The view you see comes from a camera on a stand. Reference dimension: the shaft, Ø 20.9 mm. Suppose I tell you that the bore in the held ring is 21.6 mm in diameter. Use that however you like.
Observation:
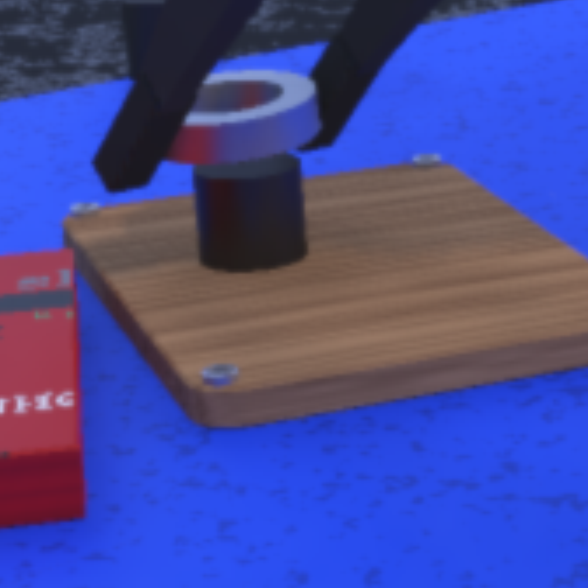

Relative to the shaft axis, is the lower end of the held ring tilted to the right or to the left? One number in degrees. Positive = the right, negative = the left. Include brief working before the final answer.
Lower end at [232, 136]
10 mm back along its center line: [226, 87]
If it were straight, that would be at [228, 86]
The difference has a component of 2.1 px to the left
At about 5.28 px/mm, that's 2.1 / 5.28 = 0.4 mm
Its top leans asin(0.4 / 10) = 2° that way, so its lower end points to the right
So: 2
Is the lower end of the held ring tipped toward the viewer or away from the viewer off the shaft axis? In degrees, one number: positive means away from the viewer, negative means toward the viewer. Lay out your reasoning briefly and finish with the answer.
If it were straight, the held ring would be seen about 76° from end-on
It's seen about 73° from end-on
Its top leans 76 - 73 = 3° toward the viewer, so its lower end points away from the viewer
So: 3
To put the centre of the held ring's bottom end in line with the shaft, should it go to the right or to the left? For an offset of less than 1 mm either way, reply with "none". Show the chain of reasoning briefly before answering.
Lower end at [232, 136], shaft at [246, 164]
Gap along the axis ≈ 4.8 mm
Pushed straight on, it lands at [234, 160]
Its miss has a component of 11.9 px to the left
Scale that way ≈ 5.26 px/mm
Offset = 11.9 / 5.26 = 2.3 mm
So: right
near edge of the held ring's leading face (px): [234, 163]
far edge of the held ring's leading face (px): [230, 111]
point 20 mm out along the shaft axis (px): [238, 62]
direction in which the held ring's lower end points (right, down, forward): [0.07, 0.95, 0.30]
